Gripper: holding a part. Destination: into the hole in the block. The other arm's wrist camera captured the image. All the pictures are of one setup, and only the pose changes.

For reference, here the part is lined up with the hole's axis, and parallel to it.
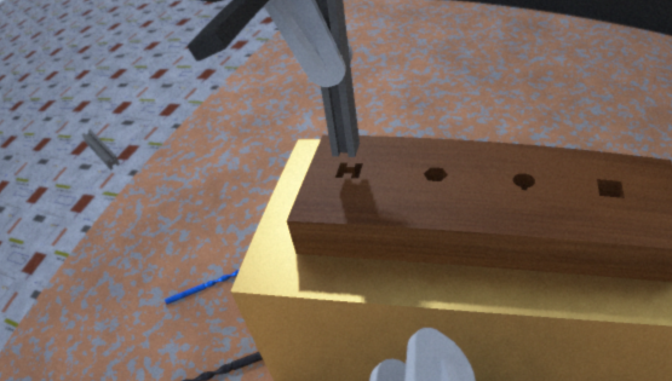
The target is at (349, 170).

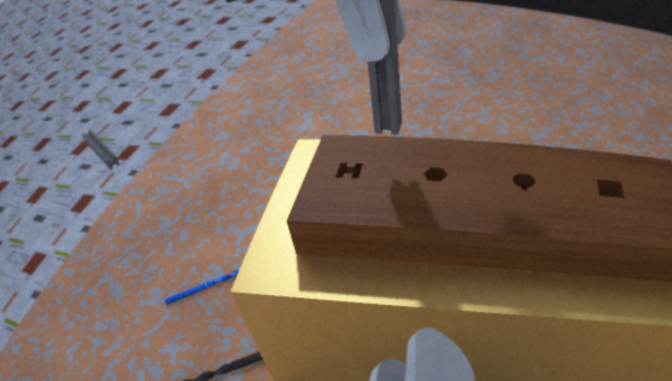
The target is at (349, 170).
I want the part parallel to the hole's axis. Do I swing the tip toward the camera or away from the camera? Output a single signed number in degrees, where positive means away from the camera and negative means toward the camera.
0
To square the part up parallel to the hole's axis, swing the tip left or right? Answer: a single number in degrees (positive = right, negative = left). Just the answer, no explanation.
0
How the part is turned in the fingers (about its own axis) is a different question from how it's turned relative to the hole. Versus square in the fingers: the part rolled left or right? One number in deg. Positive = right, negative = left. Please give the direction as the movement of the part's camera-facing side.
16
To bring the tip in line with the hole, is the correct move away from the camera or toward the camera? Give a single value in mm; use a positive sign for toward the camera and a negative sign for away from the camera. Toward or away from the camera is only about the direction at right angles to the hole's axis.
3

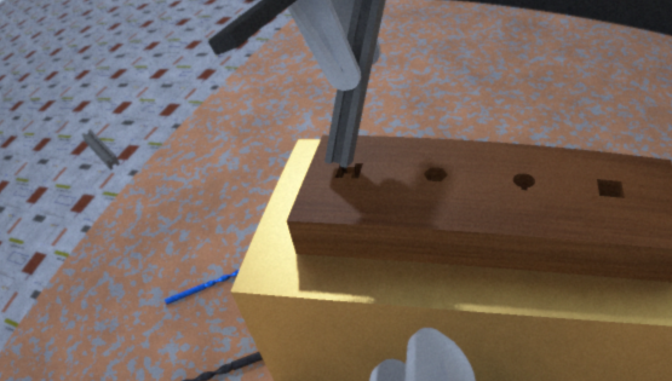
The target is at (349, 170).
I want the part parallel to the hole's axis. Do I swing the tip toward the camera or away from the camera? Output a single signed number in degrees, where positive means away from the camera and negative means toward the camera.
18
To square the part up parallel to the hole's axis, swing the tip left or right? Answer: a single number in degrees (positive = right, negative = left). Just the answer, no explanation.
18
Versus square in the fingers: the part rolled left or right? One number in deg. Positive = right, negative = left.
4
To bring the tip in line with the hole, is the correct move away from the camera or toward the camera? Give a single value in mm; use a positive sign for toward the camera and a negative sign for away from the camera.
1

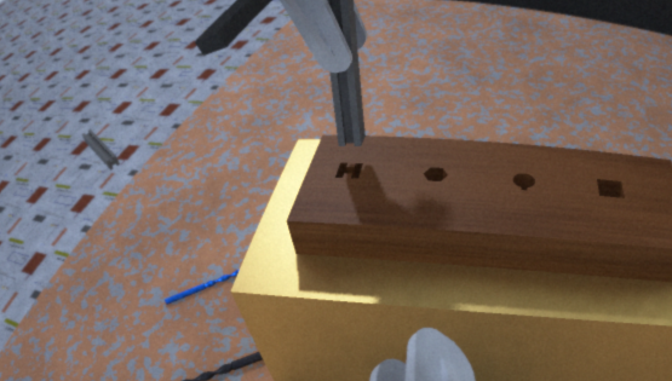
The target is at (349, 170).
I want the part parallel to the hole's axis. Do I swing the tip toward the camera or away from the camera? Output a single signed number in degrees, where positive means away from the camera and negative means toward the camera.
10
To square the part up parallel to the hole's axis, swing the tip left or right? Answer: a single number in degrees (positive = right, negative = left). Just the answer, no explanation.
1
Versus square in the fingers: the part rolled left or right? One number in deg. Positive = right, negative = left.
11
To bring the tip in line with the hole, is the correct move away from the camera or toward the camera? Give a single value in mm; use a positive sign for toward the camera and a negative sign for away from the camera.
7

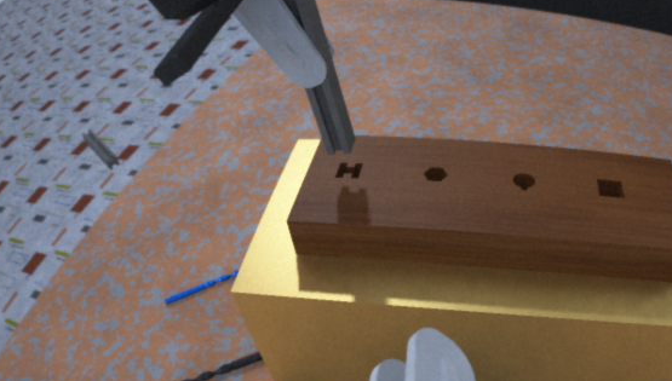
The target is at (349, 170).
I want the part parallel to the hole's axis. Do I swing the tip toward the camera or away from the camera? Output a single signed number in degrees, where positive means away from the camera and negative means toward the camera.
-1
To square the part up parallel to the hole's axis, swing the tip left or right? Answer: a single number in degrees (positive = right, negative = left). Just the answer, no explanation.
-7
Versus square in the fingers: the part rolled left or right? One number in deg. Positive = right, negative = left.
-2
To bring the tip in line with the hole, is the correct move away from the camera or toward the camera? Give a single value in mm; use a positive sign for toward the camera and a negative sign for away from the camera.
-2
